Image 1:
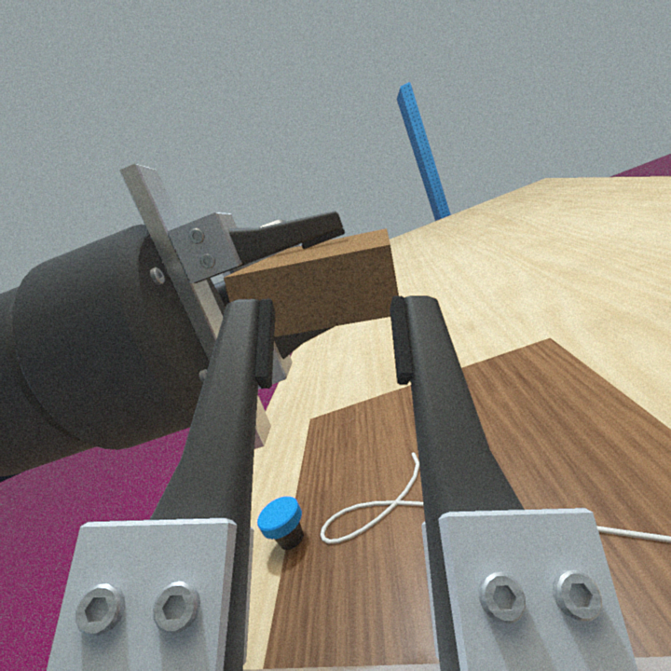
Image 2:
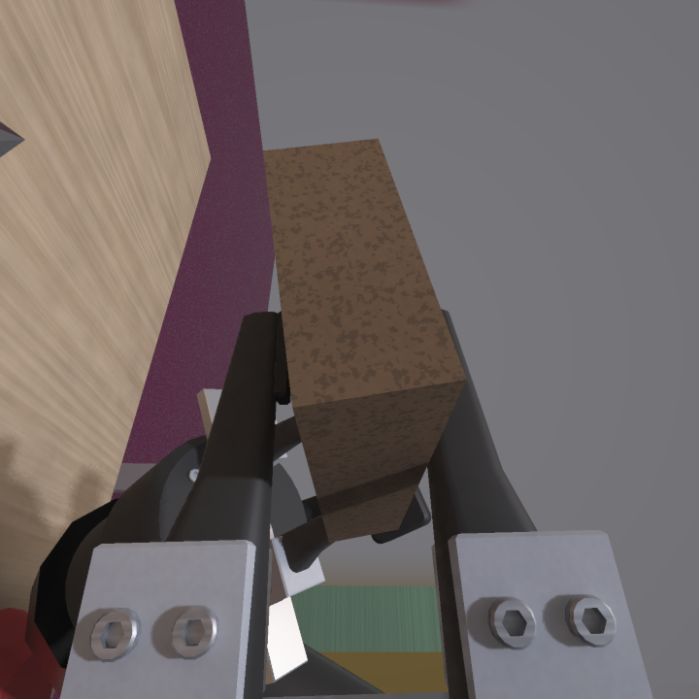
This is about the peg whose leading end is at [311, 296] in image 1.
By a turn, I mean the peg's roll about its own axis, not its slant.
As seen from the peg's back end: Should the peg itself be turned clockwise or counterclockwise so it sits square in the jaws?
clockwise
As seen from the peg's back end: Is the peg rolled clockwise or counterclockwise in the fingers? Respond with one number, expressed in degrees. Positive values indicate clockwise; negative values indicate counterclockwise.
-9
